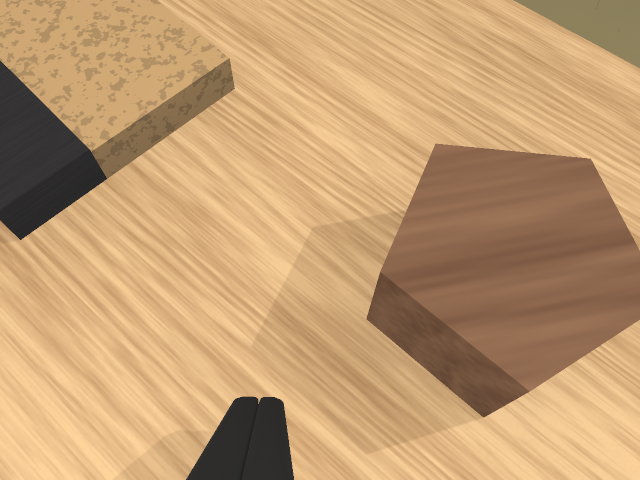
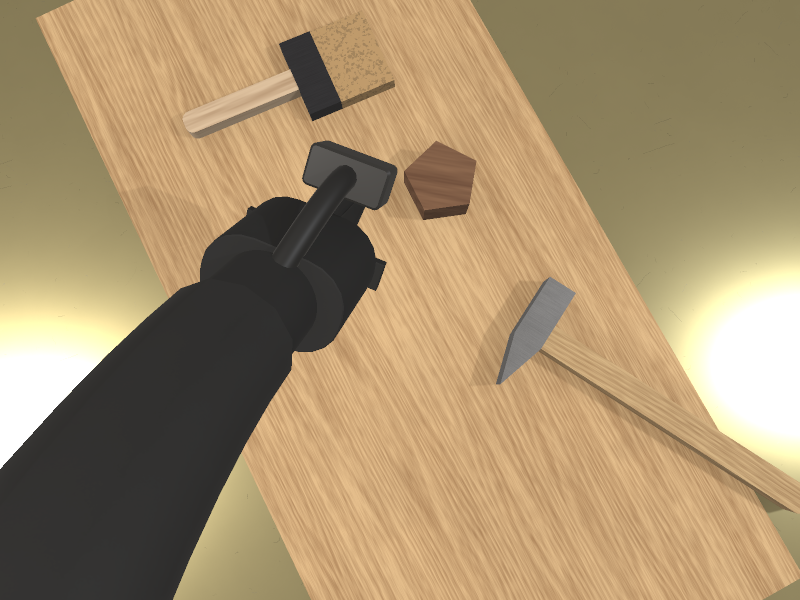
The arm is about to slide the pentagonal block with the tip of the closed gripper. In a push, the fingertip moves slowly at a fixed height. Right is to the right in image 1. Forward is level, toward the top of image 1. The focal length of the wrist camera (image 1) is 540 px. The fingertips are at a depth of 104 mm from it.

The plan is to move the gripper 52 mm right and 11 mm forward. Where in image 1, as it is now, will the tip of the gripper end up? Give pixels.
(519, 351)

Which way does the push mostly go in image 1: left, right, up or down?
right

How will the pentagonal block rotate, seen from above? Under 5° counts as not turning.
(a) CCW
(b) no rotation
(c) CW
a

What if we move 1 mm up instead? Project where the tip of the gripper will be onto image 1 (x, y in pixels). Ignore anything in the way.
(258, 403)

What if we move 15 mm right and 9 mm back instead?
(339, 457)
